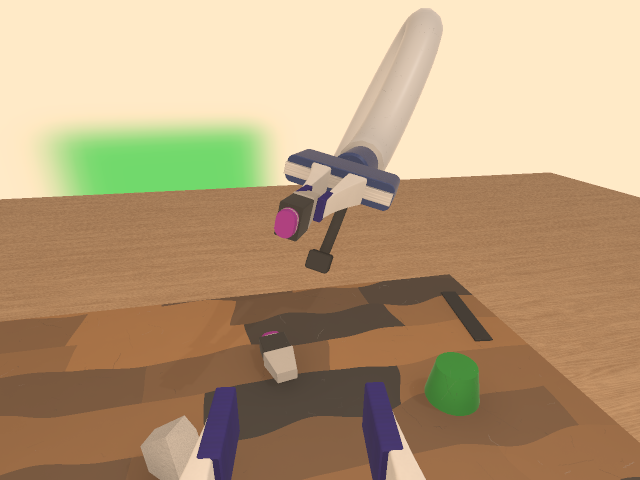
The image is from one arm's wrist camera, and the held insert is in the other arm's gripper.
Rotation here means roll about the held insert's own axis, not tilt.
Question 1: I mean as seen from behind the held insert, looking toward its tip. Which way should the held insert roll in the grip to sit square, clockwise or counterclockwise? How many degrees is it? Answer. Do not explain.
0°
